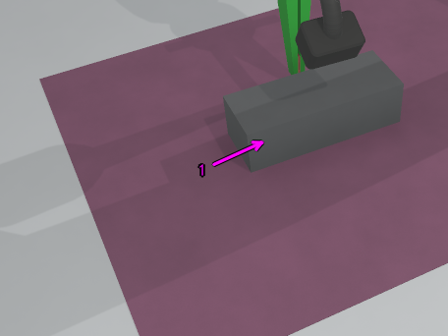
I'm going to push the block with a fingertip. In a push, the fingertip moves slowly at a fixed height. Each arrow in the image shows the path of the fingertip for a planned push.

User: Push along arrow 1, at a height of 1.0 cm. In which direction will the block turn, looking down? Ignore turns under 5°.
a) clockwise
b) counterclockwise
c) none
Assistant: c
